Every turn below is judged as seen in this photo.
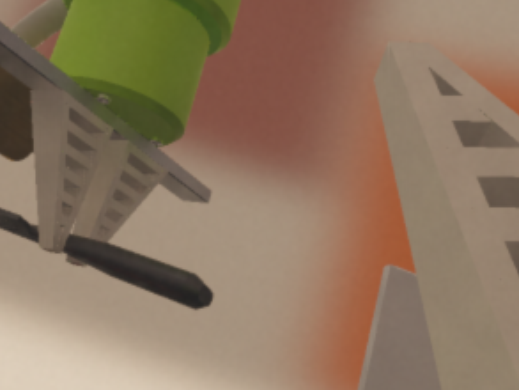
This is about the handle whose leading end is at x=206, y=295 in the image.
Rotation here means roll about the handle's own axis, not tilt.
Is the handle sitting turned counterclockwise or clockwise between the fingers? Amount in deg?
clockwise, 10.8°
